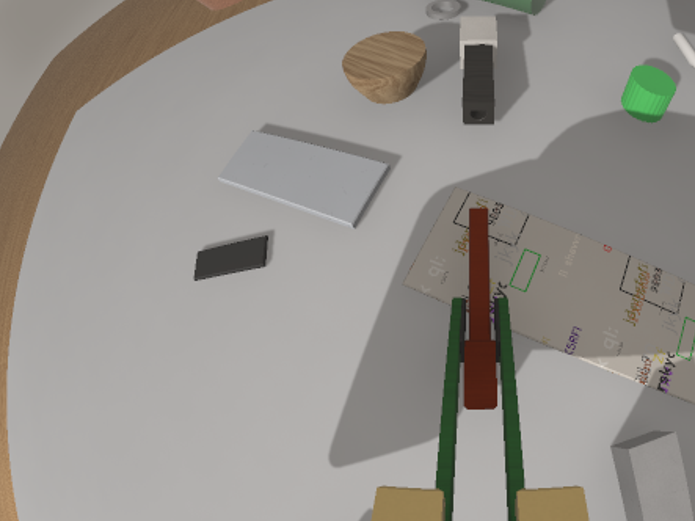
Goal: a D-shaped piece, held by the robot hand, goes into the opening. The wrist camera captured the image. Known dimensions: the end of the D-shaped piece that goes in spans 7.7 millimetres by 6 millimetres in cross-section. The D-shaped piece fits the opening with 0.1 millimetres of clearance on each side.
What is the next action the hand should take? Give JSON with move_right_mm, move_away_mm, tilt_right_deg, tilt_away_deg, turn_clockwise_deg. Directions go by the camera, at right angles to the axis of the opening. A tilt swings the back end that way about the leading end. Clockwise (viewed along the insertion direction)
{"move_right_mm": 0.0, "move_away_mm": 0.1, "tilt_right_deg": 0, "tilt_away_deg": 0, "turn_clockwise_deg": 0}
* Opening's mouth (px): (478, 114)
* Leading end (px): (478, 210)
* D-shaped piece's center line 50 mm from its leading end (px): (479, 337)
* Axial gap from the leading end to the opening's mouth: 53.7 mm
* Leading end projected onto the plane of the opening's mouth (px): (478, 113)
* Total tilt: 0 degrees
